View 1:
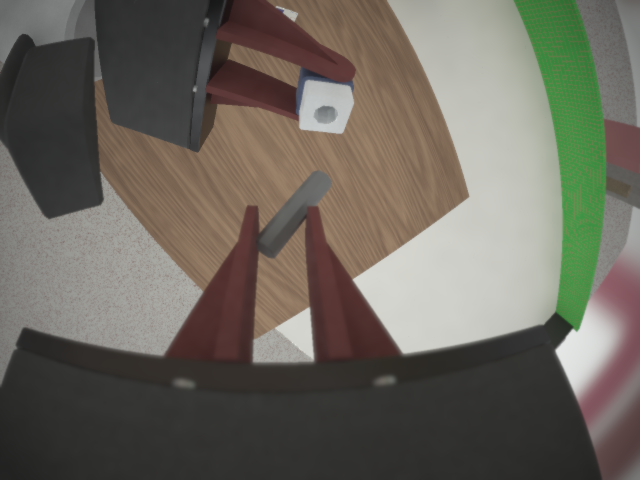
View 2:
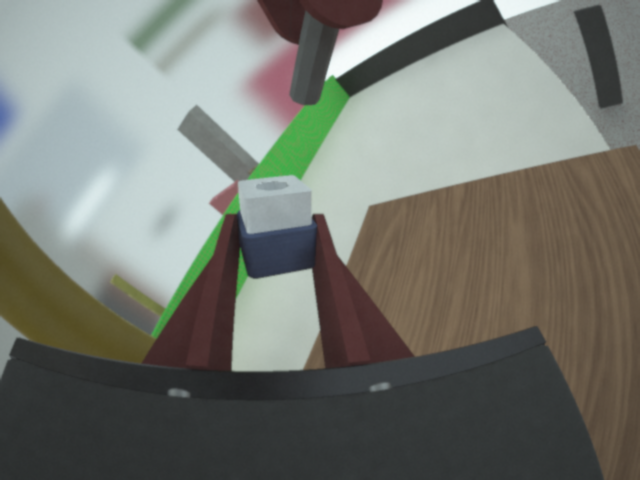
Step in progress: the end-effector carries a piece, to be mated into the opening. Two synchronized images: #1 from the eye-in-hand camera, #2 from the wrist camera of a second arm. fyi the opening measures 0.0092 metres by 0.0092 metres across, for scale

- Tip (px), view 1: (322, 178)
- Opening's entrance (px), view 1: (325, 115)
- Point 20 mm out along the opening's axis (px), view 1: (329, 152)
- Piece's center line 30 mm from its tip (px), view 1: (272, 238)
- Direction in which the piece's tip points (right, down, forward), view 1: [0.53, -0.72, 0.45]
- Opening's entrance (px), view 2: (272, 185)
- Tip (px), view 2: (304, 98)
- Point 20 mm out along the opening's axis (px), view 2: (269, 115)
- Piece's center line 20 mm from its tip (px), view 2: (319, 32)
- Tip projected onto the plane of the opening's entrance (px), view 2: (304, 182)
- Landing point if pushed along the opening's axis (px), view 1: (319, 131)
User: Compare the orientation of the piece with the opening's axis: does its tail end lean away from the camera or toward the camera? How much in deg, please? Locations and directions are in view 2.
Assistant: Toward, 34 deg
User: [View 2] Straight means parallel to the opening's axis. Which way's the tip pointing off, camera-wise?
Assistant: Away from the camera.
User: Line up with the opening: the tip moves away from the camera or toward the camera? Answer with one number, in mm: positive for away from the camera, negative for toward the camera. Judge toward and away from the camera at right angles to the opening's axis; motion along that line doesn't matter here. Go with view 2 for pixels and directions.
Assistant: -1.6
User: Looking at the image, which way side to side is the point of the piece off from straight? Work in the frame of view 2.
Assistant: Left
